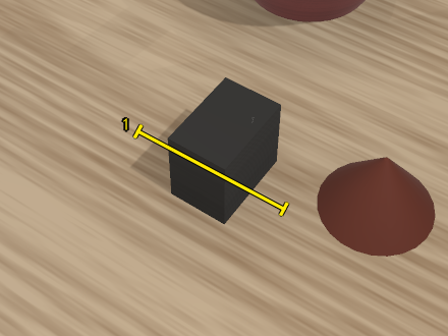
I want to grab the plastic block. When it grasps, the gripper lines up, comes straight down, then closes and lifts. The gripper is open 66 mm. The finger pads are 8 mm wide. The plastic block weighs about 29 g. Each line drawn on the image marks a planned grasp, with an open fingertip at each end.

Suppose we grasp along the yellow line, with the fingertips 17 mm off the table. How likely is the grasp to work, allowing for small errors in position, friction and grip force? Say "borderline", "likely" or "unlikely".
likely
